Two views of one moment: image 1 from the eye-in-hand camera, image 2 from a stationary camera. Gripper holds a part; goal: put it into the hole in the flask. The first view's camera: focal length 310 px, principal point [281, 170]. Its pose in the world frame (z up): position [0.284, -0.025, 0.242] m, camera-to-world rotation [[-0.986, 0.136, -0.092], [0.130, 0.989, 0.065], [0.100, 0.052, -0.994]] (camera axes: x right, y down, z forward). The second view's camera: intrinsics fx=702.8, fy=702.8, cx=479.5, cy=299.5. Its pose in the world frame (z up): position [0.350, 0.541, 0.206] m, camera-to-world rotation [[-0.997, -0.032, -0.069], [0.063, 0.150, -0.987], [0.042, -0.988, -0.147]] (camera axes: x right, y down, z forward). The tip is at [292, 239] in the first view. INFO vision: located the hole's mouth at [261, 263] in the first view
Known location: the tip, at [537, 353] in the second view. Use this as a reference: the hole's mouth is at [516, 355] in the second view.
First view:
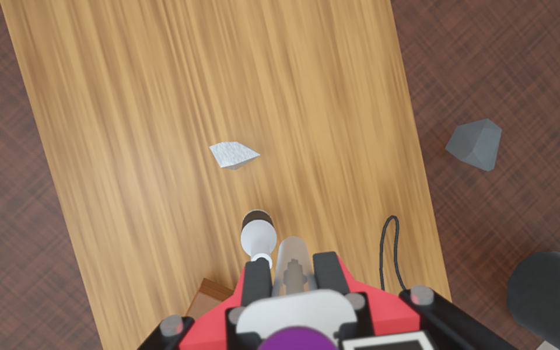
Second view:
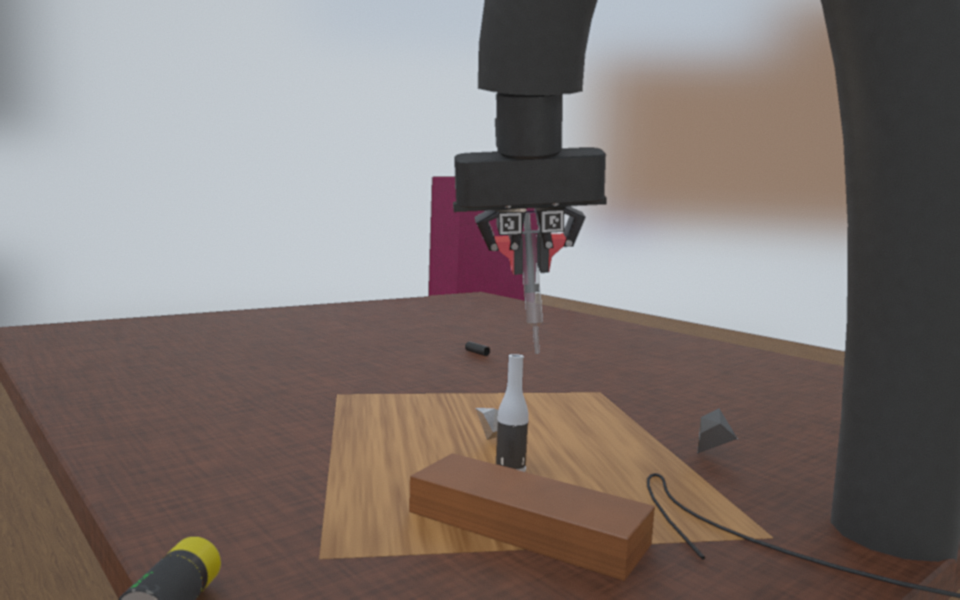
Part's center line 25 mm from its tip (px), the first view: [293, 251]
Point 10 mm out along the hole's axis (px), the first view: [262, 271]
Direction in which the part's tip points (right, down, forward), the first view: [0.03, 0.02, 1.00]
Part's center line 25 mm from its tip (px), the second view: [534, 320]
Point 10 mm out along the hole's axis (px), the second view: [516, 342]
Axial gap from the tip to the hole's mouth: 0.4 mm
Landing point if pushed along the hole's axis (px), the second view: [537, 353]
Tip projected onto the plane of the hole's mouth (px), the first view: [292, 239]

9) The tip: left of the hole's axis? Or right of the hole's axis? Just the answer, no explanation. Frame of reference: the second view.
Right

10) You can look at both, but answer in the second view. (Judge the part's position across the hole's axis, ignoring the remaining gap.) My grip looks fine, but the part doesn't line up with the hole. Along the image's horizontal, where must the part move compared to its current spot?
To the left of it.

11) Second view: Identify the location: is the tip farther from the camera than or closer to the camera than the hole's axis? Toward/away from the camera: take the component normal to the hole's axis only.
Farther

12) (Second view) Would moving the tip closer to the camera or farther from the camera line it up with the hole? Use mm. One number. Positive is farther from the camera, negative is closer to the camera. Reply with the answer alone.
-12.1

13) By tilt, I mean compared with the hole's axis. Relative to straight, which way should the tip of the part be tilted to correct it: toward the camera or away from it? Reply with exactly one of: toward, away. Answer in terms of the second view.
away

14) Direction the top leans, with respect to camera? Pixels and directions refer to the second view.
Away from the camera.

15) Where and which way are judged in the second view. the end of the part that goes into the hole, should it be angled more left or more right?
left

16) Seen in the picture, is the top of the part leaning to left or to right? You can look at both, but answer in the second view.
left

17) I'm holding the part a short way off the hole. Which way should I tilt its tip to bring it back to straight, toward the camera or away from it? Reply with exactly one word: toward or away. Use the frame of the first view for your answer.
toward

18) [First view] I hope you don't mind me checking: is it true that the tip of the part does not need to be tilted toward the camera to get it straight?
No
